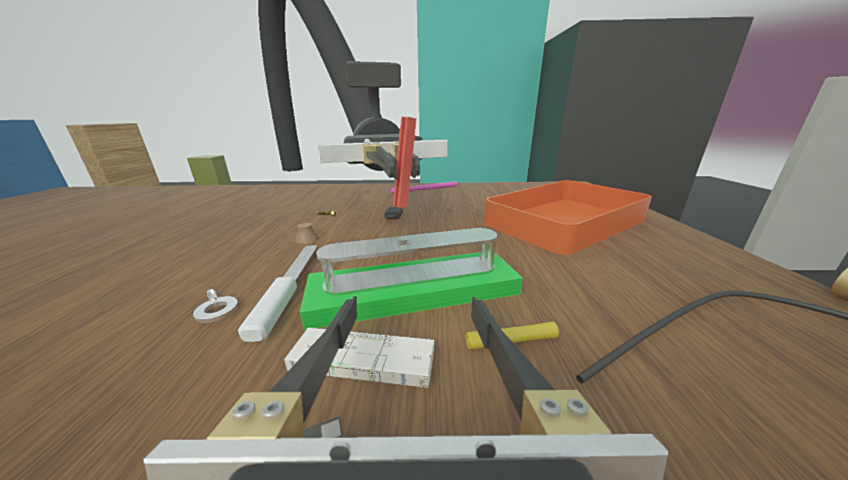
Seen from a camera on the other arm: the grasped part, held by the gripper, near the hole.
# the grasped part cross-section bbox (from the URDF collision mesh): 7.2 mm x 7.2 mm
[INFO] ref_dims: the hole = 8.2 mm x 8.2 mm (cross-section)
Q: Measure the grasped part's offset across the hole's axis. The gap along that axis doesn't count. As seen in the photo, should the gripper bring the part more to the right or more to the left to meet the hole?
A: It should bring it more to the right.

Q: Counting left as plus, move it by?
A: -1.6 mm

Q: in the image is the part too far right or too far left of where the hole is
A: too far left

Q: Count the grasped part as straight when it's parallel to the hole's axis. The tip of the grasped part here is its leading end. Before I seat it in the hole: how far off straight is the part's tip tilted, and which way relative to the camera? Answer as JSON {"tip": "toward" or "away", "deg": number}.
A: {"tip": "toward", "deg": 5}

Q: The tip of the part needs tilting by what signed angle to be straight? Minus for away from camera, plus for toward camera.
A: -5°

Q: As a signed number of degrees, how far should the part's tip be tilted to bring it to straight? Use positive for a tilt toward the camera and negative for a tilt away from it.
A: -5°

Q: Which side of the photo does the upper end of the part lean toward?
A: The right.

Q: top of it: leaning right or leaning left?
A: right

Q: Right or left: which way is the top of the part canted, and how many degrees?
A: Right, 8 degrees
